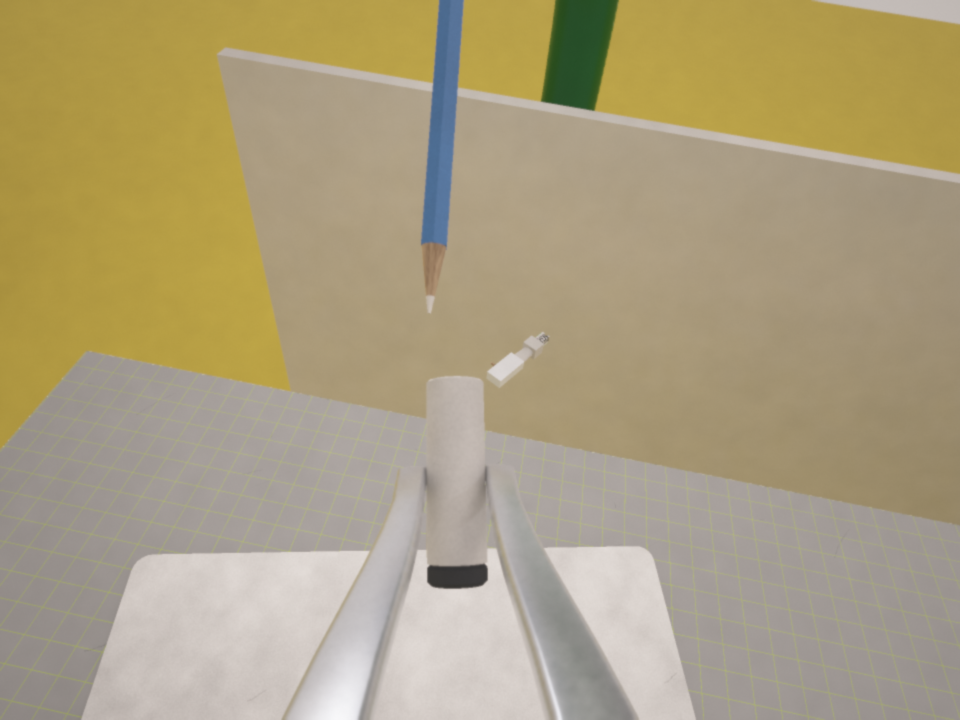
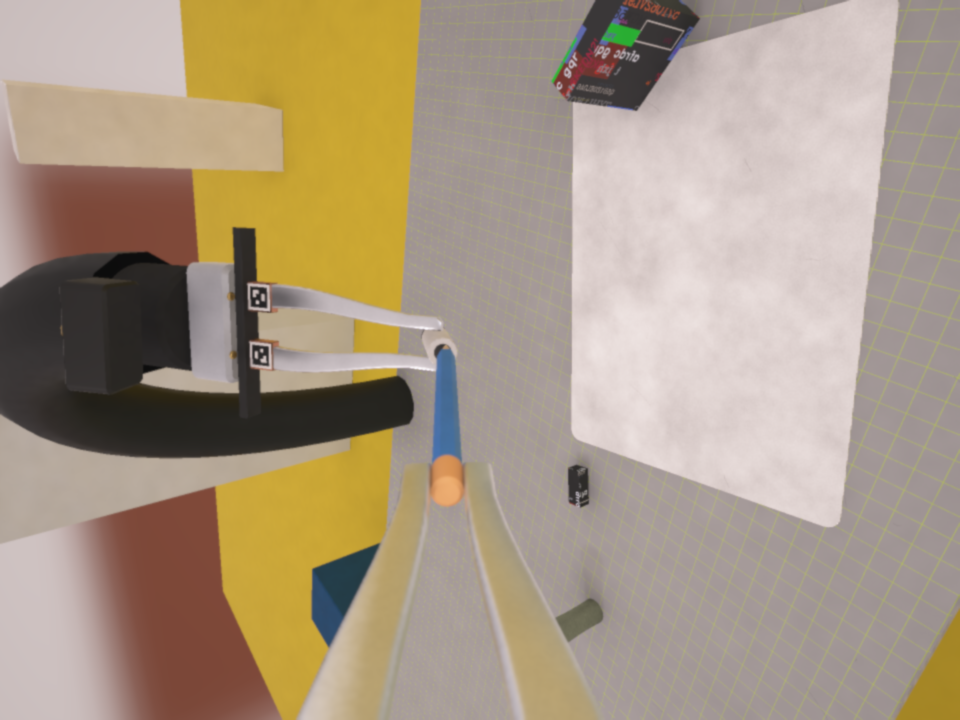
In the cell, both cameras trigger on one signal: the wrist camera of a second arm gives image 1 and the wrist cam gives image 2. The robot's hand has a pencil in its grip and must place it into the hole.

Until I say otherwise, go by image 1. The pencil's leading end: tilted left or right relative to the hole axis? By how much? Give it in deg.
Left, 4.3 degrees
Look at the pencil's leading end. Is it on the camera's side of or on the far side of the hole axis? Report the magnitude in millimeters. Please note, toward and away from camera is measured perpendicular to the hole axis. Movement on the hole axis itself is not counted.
Camera's side, 0.4 mm
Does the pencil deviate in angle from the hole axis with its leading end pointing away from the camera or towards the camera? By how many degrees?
Away, 5.7 degrees
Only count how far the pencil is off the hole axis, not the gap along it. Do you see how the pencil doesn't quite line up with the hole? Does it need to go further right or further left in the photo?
It needs to go further right.
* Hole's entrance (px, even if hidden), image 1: (454, 381)
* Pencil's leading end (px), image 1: (429, 313)
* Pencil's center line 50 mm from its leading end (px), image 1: (441, 135)
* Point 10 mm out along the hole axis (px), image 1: (454, 344)
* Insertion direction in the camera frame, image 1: [0.02, 0.97, -0.23]
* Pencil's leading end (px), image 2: (445, 346)
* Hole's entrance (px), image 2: (442, 352)
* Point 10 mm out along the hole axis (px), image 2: (444, 356)
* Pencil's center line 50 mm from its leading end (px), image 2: (446, 379)
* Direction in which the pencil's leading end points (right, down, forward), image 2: [-0.06, -0.27, 0.96]
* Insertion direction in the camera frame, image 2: [-0.16, -0.20, 0.97]
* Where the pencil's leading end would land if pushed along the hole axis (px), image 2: (442, 339)
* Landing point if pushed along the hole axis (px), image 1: (429, 381)
